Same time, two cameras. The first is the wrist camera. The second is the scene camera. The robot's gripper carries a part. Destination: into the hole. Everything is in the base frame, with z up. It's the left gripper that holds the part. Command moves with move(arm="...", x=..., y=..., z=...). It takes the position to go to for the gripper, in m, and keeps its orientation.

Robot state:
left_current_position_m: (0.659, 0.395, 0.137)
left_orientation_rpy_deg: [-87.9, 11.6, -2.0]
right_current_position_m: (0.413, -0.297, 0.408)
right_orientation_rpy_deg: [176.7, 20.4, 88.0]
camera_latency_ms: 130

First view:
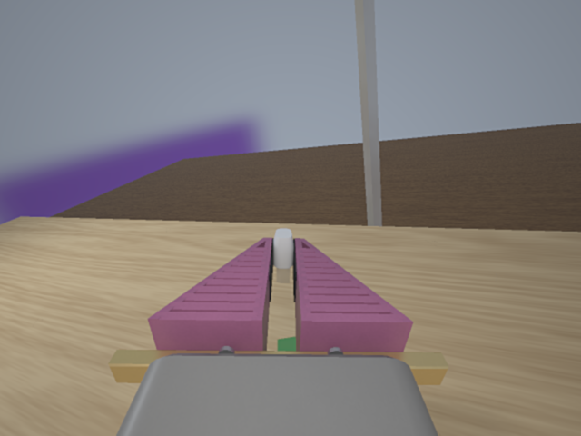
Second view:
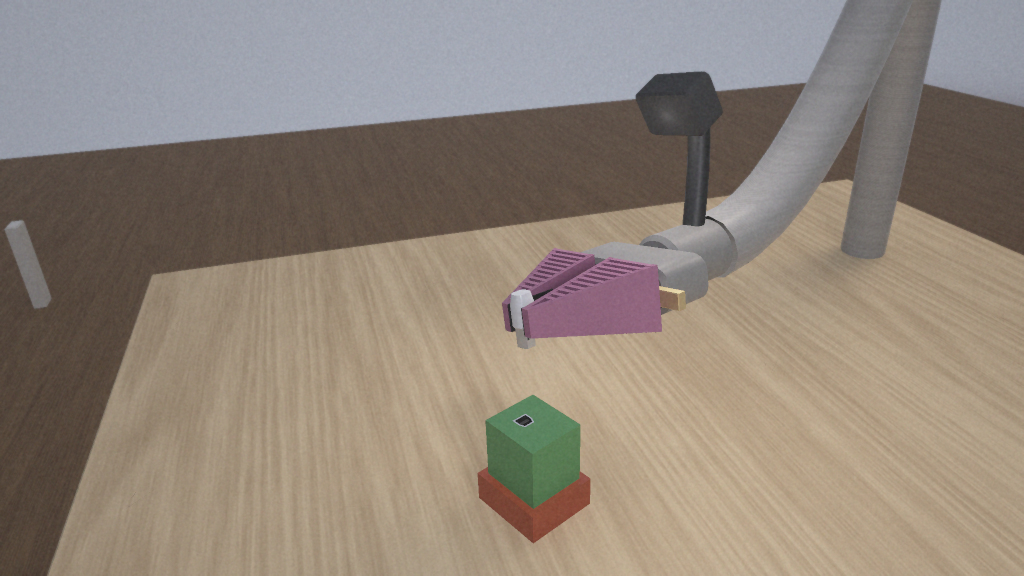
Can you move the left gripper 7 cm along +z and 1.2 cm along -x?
move(arm="left", x=0.647, y=0.395, z=0.207)
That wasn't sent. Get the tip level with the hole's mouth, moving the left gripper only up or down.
move(arm="left", x=0.659, y=0.395, z=0.078)
